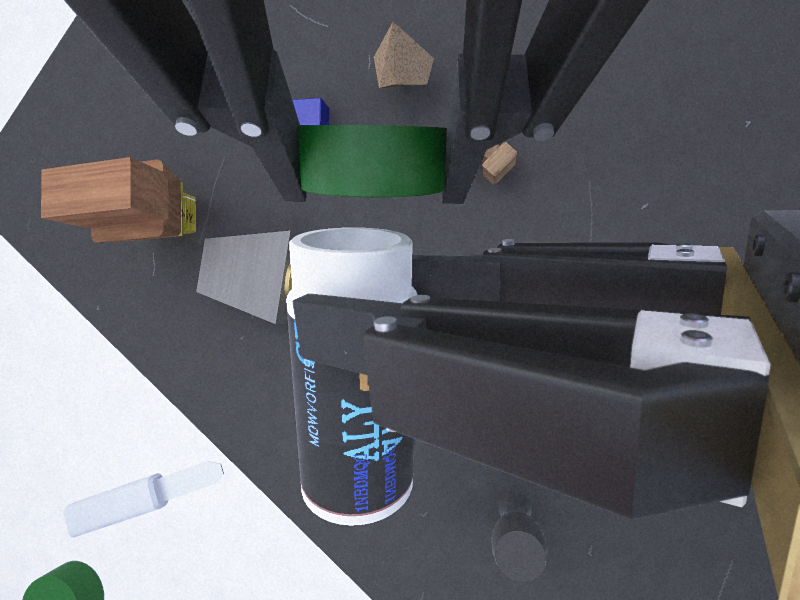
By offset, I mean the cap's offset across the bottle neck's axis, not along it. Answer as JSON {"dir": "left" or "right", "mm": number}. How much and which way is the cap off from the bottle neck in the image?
{"dir": "right", "mm": 7}

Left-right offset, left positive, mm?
-7 mm

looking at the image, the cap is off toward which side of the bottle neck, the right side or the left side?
the right side
